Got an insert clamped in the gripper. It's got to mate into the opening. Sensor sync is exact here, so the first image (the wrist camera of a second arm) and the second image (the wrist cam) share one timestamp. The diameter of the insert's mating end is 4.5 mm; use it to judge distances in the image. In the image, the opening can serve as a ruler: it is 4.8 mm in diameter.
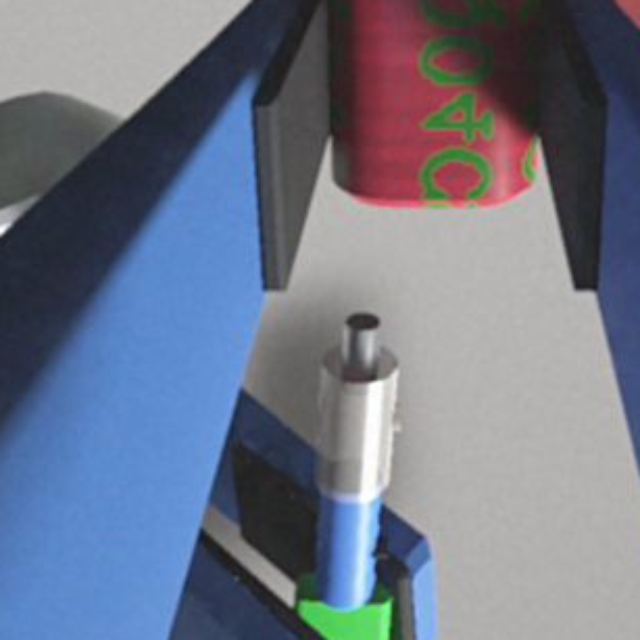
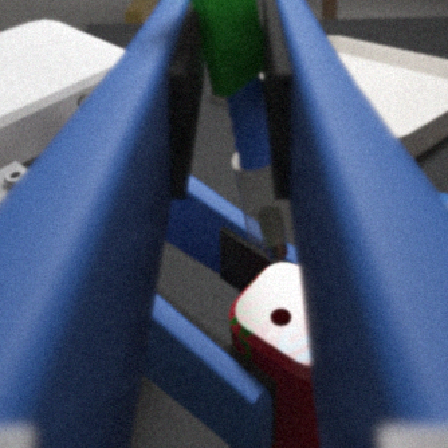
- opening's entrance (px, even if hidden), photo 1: [404, 166]
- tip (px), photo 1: [363, 321]
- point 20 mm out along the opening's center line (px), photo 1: [405, 326]
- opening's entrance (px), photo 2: [281, 316]
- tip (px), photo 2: [277, 251]
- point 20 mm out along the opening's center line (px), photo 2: [275, 234]
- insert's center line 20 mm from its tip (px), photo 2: [257, 158]
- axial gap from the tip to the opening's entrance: 22.2 mm
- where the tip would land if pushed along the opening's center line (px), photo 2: [283, 347]
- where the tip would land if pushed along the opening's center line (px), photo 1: [360, 151]

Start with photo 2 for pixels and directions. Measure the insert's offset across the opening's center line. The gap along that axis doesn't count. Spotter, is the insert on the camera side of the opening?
Yes

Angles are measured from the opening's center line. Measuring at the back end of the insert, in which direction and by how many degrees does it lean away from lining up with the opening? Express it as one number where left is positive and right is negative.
+6.7°

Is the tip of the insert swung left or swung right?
It's swung right.
